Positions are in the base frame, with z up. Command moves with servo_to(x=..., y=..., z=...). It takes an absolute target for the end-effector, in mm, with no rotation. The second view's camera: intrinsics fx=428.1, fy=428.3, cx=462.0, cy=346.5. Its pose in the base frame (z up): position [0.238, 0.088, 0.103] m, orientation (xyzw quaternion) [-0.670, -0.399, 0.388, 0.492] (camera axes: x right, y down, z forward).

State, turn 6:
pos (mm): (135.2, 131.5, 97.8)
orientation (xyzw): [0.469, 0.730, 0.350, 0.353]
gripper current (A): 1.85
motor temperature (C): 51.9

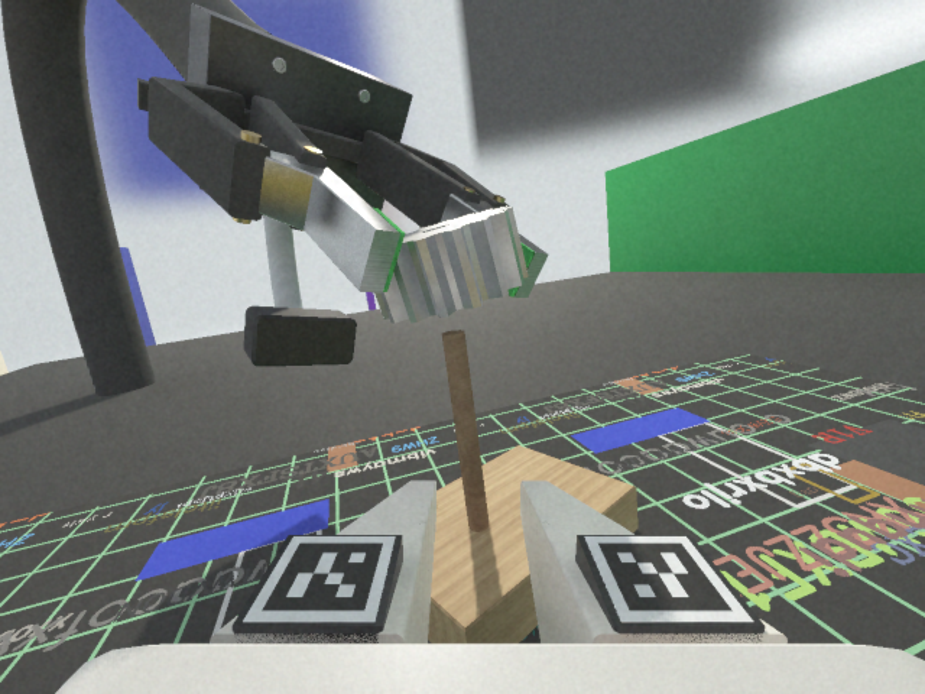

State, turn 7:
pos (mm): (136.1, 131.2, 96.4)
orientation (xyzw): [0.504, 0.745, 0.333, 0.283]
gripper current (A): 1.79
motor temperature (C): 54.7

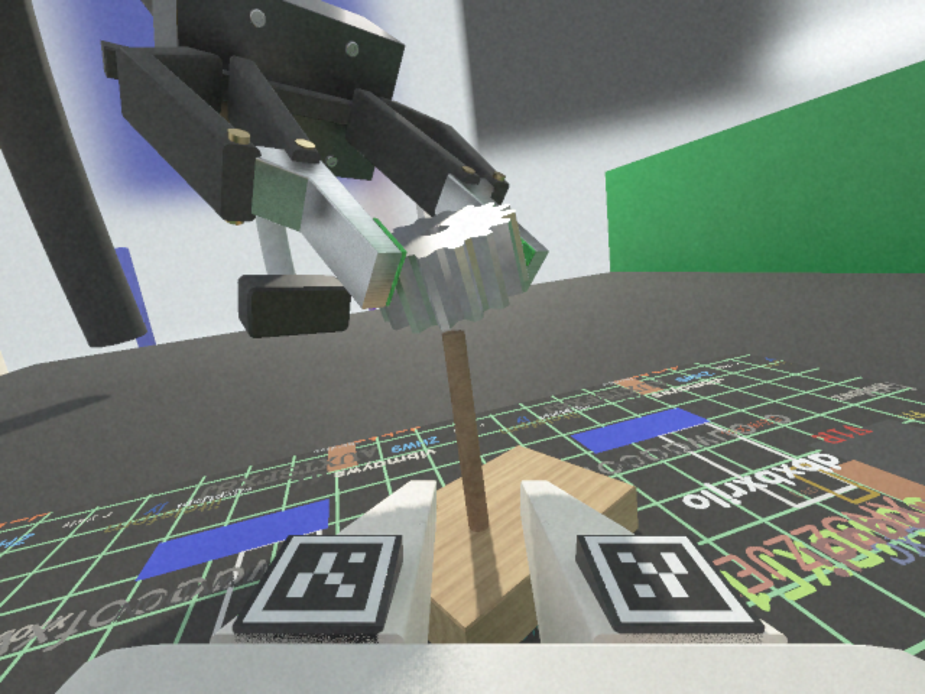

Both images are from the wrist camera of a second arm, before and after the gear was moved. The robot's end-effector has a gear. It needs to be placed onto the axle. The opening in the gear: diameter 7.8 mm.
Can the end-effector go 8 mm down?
servo_to(x=136.1, y=131.2, z=88.4)

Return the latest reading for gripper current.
1.79 A

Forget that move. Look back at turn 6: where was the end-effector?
(135.2, 131.5, 97.8)
